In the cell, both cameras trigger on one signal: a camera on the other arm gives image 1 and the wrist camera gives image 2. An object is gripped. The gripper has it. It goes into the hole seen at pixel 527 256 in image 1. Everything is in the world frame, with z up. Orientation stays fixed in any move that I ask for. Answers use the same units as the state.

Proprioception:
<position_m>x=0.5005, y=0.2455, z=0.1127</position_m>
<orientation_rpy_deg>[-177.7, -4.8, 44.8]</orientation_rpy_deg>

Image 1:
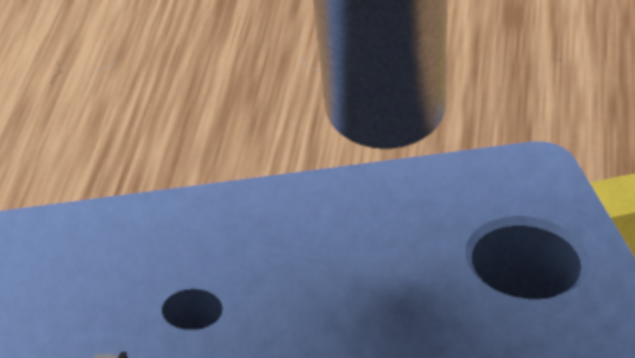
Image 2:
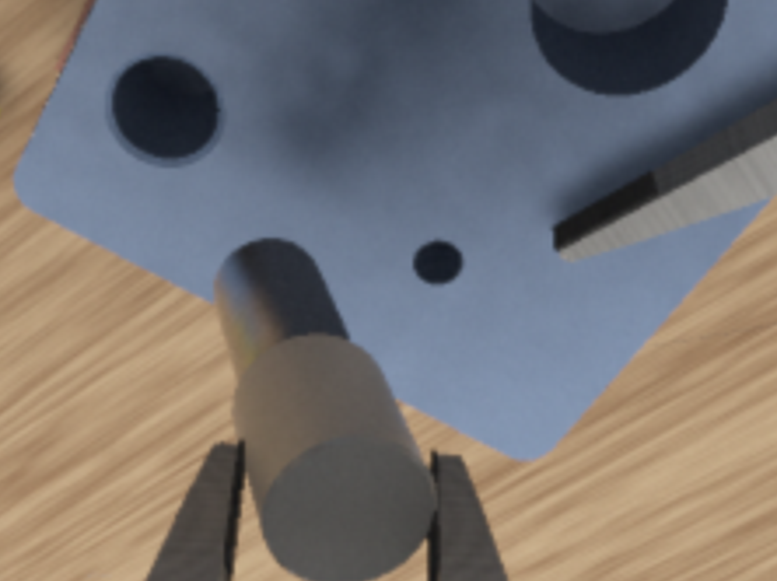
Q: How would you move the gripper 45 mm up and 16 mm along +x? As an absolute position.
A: x=0.5165, y=0.2455, z=0.1577
